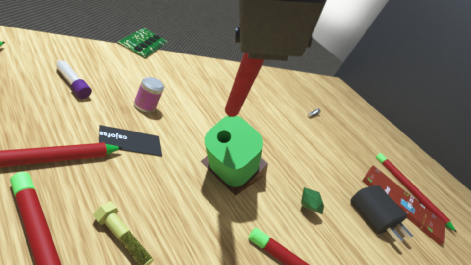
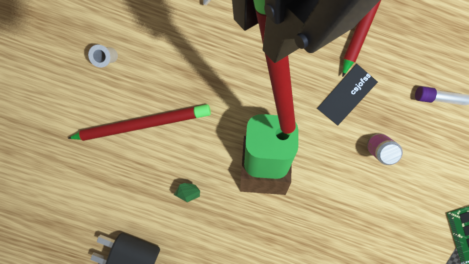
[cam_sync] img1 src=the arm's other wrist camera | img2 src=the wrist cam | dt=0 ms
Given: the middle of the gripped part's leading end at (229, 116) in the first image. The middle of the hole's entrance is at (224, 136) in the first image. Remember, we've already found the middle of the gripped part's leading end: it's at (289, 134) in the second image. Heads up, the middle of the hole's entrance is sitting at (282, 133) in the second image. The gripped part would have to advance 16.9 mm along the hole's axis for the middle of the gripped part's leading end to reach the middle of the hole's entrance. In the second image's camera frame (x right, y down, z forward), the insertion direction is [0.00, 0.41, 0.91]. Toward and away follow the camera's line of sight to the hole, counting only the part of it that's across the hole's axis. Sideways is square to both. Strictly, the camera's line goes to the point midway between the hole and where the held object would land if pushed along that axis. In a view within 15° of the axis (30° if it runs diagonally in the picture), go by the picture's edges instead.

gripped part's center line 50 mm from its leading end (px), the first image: (241, 86)
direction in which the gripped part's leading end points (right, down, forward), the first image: [-0.16, 0.29, 0.94]
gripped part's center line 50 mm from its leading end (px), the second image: (283, 99)
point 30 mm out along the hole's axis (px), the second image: (288, 115)
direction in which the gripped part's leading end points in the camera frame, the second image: [0.21, 0.40, 0.89]
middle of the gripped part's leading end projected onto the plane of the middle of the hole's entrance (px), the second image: (285, 144)
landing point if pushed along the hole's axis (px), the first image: (229, 127)
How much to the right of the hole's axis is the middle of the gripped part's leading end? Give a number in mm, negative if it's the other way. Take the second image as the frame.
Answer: 4.7
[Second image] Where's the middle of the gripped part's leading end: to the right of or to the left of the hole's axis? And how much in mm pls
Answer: right, 4.7 mm
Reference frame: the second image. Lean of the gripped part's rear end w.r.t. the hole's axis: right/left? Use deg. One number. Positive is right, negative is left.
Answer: -11.1
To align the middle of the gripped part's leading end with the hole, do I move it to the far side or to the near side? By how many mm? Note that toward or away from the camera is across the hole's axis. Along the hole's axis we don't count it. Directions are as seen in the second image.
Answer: far side, 7.4 mm
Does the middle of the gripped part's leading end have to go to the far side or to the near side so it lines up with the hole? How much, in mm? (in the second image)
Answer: far side, 7.4 mm
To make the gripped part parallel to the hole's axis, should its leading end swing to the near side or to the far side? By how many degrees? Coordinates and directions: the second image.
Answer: near side, 4.5 degrees
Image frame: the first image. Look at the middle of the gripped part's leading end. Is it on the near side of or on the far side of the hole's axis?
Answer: far side
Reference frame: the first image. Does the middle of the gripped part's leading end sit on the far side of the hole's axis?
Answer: yes
